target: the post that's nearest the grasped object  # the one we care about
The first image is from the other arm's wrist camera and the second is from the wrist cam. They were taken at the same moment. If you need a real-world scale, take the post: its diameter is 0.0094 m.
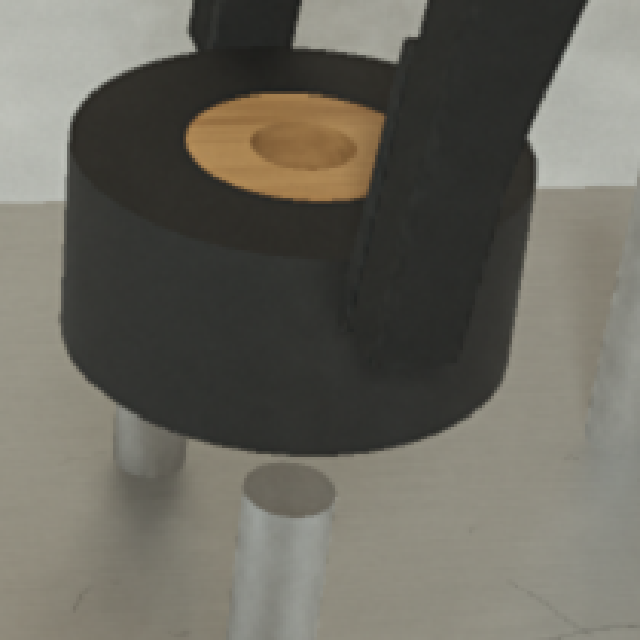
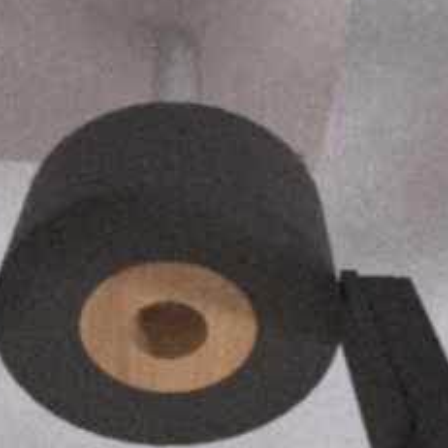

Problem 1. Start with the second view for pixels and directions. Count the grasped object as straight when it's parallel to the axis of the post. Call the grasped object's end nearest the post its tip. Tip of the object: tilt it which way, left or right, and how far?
2° to the left
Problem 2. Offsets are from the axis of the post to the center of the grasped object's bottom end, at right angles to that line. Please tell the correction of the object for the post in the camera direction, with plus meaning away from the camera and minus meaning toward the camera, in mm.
-2.6 mm
